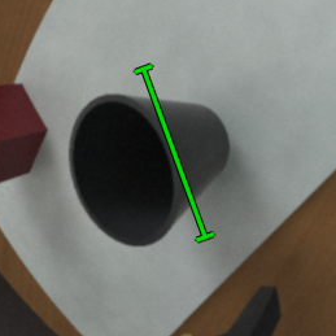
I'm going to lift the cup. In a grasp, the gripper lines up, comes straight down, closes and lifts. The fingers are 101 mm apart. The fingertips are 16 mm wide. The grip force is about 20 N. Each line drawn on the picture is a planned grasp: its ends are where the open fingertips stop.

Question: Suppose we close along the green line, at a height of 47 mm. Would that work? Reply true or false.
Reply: true
